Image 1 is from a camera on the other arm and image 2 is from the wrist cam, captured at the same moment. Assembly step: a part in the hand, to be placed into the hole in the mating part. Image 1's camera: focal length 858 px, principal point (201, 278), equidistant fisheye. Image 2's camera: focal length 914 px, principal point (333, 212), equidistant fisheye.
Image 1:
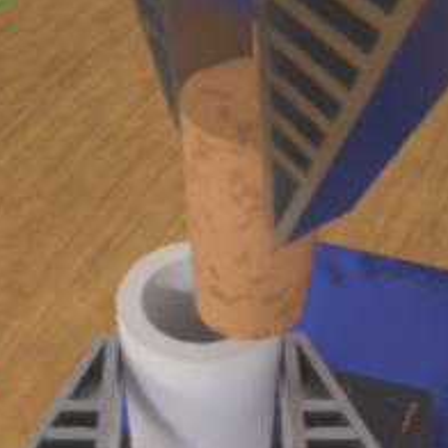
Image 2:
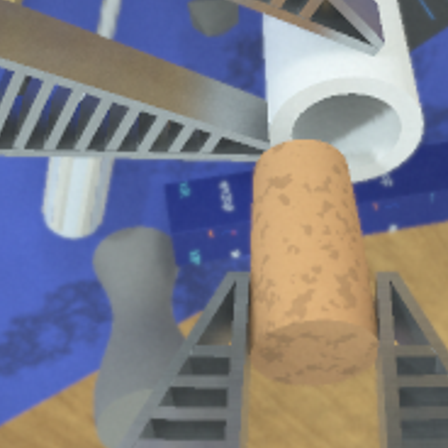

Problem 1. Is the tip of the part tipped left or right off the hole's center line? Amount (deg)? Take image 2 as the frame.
right, 1°
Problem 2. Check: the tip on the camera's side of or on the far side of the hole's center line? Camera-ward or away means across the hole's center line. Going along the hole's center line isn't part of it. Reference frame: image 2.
far side
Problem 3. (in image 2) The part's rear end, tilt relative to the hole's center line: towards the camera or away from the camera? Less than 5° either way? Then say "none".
none
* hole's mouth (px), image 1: (201, 297)
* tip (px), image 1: (249, 299)
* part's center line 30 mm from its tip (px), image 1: (258, 109)
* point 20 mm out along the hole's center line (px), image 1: (201, 185)
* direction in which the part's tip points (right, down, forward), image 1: [0.01, 0.70, 0.72]
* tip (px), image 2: (301, 171)
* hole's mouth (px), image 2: (346, 133)
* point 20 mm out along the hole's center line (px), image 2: (360, 239)
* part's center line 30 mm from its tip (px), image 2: (314, 345)
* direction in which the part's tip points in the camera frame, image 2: [-0.08, -0.78, 0.62]
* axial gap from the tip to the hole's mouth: 5 mm
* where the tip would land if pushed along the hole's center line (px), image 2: (299, 149)
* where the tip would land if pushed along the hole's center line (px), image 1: (247, 322)
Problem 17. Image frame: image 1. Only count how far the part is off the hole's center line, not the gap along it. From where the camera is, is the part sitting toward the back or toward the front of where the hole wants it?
front
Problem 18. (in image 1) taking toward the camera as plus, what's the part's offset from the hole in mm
+4 mm
